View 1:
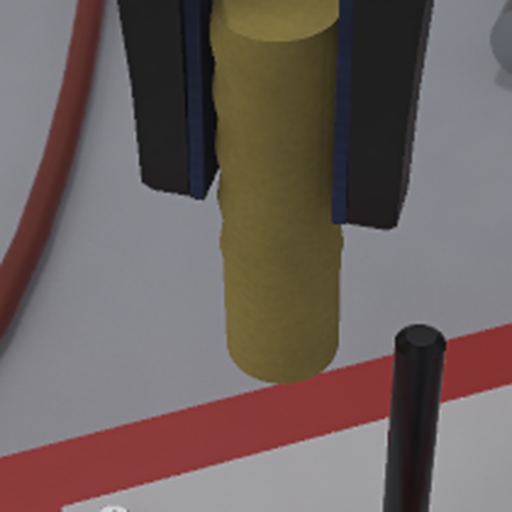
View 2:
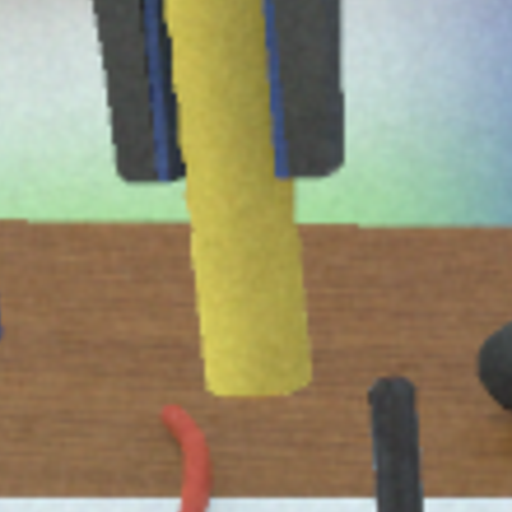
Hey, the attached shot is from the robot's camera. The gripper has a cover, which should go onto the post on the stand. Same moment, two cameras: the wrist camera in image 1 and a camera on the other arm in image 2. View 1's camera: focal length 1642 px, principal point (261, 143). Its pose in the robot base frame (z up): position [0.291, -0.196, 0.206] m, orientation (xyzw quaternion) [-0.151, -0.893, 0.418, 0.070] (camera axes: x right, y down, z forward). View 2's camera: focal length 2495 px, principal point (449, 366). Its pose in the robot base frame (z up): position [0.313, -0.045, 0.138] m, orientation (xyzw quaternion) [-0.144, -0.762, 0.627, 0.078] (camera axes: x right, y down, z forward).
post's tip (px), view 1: (421, 335)
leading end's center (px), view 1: (282, 341)
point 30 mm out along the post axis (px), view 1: (441, 109)
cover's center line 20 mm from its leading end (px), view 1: (281, 203)
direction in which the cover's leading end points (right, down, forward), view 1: [0.02, 0.74, 0.68]
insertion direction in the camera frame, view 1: [0.00, 0.77, 0.64]
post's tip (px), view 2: (391, 378)
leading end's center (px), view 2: (259, 384)
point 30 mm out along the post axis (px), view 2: (372, 106)
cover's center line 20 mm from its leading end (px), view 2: (241, 205)
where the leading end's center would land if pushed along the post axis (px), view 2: (260, 388)
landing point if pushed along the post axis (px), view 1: (282, 344)

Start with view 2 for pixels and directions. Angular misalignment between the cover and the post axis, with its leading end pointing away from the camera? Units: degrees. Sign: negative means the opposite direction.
+3

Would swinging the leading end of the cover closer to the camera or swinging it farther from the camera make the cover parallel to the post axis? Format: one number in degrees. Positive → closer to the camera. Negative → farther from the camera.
+3

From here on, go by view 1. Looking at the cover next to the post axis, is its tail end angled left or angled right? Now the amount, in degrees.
1 deg left
